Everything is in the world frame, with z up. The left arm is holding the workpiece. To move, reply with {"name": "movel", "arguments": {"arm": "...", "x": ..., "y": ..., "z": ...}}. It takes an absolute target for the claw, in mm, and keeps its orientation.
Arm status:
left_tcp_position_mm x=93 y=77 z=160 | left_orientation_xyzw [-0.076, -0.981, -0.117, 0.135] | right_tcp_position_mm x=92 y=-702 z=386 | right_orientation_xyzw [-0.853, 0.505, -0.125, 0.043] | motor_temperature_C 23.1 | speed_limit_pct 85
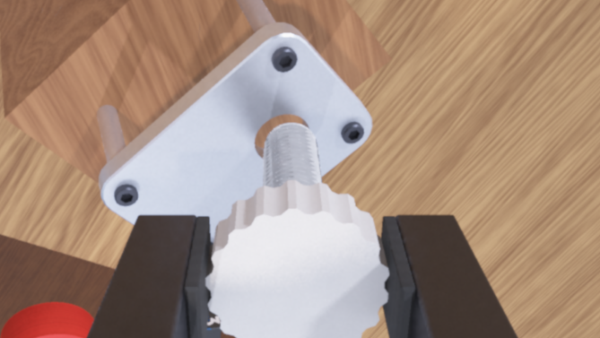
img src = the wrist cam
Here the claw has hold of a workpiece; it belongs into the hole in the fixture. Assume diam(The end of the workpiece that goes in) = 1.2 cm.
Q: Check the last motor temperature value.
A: 23.1 C
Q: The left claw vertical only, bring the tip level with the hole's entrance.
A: {"name": "movel", "arguments": {"arm": "left", "x": 93, "y": 77, "z": 158}}
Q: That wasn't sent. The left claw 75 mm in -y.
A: {"name": "movel", "arguments": {"arm": "left", "x": 93, "y": 2, "z": 160}}
